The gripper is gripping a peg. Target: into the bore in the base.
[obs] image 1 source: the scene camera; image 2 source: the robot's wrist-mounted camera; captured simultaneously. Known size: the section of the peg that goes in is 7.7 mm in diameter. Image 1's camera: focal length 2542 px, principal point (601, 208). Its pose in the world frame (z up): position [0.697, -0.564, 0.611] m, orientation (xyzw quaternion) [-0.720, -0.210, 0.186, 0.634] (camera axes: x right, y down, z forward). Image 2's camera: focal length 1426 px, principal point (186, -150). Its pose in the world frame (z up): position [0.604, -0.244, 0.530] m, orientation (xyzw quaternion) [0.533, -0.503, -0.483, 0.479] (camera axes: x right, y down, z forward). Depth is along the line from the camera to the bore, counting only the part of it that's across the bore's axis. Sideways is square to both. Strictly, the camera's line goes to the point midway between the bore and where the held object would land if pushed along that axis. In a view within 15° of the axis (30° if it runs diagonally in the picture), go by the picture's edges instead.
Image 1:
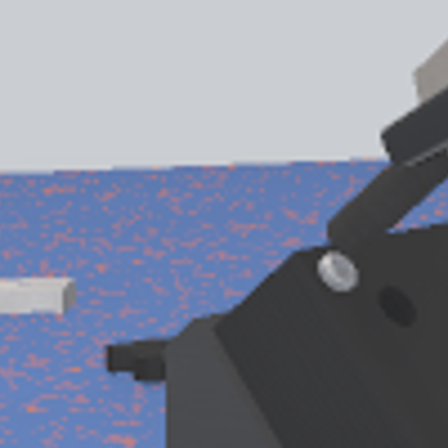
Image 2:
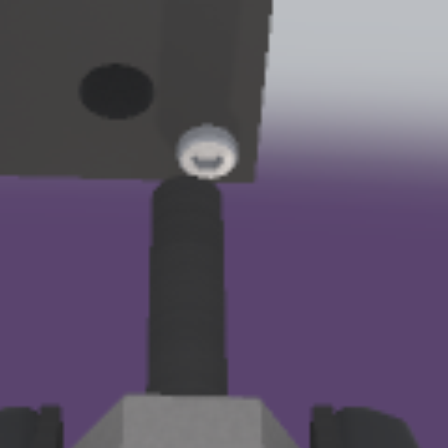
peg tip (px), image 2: (187, 191)
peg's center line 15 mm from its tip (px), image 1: (399, 188)
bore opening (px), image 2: (116, 92)
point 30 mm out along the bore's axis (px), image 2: (102, 331)
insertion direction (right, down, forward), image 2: [0.00, -0.56, 0.83]
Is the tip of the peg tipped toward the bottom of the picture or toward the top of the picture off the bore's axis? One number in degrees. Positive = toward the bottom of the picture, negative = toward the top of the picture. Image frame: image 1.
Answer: 0
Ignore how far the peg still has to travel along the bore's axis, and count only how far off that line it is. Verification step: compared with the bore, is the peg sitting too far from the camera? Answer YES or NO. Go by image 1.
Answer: NO
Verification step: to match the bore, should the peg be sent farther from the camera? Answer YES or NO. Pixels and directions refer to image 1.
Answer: YES
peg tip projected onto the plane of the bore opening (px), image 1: (330, 252)
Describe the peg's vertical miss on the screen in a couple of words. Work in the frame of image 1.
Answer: Too far up
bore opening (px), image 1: (397, 306)
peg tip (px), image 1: (340, 242)
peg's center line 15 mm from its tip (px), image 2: (187, 305)
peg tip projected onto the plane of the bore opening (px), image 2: (187, 172)
